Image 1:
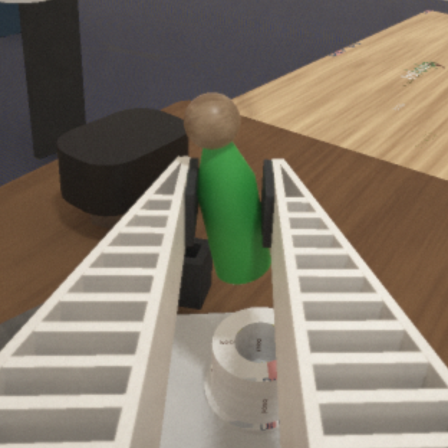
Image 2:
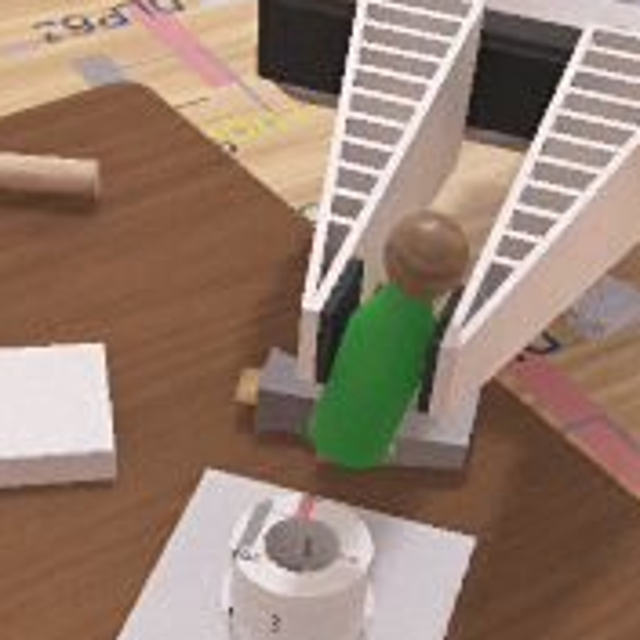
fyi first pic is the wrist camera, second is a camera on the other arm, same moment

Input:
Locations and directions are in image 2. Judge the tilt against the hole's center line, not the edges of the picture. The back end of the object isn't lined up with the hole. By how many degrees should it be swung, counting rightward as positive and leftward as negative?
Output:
-12°
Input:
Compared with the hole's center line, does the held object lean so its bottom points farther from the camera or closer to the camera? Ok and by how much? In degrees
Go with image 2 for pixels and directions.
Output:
4° farther
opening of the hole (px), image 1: (260,341)
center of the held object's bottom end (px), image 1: (243,266)
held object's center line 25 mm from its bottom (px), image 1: (227,191)
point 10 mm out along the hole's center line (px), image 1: (262,316)
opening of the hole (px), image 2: (301,544)
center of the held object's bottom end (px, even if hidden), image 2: (347,437)
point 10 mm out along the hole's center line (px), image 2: (304,511)
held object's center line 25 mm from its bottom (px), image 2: (387,345)
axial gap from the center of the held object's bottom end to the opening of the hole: 30.7 mm
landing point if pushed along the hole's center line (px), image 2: (335,545)
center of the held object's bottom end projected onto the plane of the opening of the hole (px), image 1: (239,348)
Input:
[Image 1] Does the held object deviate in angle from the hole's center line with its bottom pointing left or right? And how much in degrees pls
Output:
12° right
